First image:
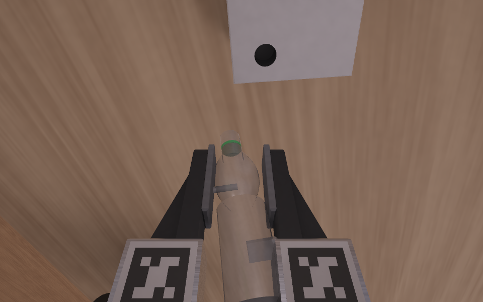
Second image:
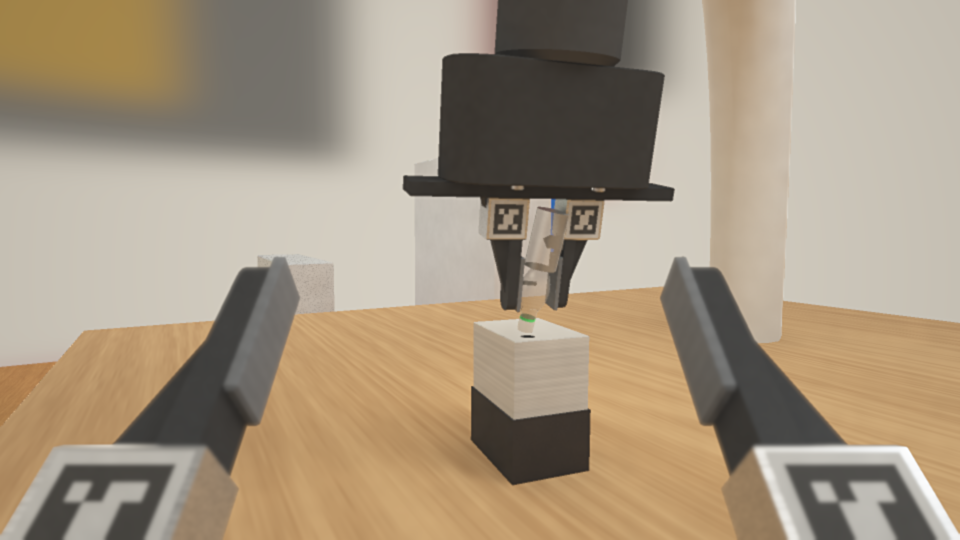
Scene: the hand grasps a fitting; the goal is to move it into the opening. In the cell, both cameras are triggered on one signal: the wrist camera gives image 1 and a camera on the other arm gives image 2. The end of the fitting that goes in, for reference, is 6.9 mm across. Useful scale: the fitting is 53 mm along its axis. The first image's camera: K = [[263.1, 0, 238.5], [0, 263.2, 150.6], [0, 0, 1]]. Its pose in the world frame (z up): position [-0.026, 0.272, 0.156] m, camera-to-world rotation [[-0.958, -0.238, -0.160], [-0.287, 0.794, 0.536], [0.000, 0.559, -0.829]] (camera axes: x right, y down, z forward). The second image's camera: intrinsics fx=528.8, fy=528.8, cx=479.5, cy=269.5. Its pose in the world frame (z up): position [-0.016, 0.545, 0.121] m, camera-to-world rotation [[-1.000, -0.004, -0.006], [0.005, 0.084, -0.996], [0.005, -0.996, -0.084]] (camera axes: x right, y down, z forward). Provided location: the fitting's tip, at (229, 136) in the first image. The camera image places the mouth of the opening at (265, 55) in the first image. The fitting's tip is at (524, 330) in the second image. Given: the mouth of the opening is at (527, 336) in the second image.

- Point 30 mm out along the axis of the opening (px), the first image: (276, 88)
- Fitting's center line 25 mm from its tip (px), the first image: (239, 196)
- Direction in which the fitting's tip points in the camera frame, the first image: [-0.13, -0.73, 0.67]
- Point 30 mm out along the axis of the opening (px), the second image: (528, 275)
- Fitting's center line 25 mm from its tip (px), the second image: (537, 275)
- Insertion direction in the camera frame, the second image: [0.00, 1.00, 0.08]
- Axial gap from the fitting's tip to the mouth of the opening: 8.8 mm
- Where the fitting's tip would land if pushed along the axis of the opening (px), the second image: (524, 349)
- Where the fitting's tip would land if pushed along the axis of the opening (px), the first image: (230, 124)
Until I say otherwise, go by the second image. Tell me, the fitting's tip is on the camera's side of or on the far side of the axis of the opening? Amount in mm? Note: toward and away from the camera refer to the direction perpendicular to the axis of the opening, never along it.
Camera's side, 28.2 mm
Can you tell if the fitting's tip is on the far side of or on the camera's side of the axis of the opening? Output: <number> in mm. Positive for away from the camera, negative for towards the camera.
-28.2
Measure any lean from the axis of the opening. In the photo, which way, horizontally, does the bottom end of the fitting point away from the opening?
Left
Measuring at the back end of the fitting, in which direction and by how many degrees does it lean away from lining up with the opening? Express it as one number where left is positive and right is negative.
-12°
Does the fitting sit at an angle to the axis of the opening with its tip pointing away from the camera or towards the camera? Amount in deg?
Away, 9°
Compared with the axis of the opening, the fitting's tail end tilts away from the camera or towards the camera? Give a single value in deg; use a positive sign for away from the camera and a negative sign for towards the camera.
-9
